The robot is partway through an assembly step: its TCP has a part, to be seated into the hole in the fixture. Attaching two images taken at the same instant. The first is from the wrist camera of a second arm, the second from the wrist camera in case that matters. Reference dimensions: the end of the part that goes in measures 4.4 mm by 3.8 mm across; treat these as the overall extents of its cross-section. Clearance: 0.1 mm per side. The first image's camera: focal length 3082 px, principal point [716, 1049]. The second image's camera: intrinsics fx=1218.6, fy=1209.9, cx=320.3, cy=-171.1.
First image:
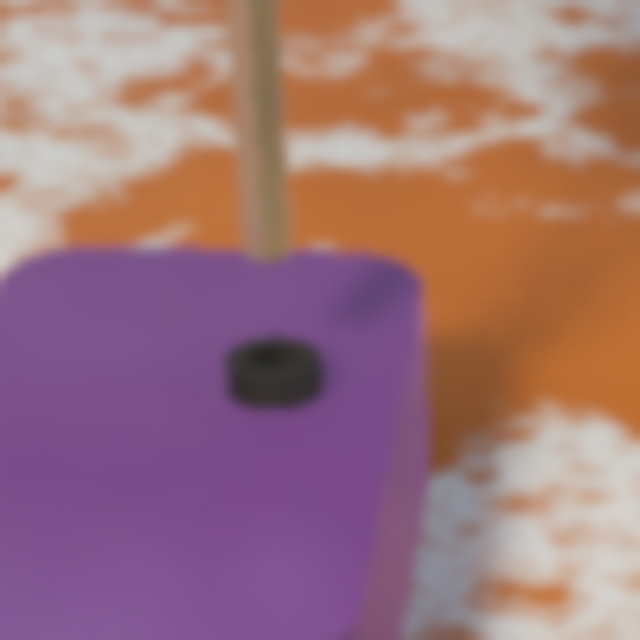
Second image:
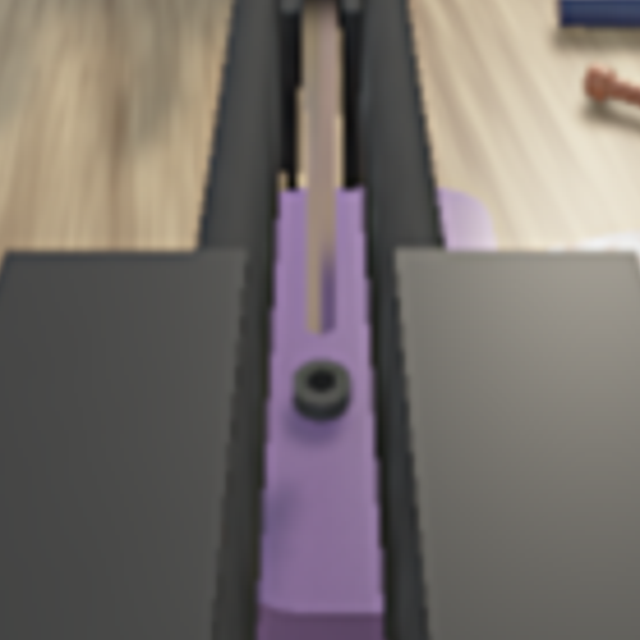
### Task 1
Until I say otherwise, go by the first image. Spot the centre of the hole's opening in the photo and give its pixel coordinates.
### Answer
[273, 356]
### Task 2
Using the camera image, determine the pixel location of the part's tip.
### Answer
[268, 254]
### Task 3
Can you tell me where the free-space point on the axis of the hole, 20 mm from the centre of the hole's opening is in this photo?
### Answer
[258, 123]
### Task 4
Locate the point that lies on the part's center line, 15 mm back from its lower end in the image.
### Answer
[256, 74]
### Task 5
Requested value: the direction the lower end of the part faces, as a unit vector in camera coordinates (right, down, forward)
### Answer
[-0.03, 0.80, 0.60]
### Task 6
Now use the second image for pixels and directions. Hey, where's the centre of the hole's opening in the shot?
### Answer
[321, 380]
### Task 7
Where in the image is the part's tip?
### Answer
[320, 325]
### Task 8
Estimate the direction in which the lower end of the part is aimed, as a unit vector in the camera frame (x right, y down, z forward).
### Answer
[0.00, 0.95, 0.32]
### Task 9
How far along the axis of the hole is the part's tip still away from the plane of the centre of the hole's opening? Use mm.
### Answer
9.0 mm
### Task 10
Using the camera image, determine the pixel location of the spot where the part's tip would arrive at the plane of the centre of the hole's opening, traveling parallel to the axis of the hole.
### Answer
[320, 380]
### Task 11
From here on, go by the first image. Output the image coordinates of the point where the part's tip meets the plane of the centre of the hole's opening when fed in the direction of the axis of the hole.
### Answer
[274, 357]
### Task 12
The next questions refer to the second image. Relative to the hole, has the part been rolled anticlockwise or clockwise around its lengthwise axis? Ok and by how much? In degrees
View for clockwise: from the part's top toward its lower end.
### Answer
Can't tell exactly from this view: somewhere between 22 deg clockwise and 21 deg anticlockwise. A closer look or another angle would help.
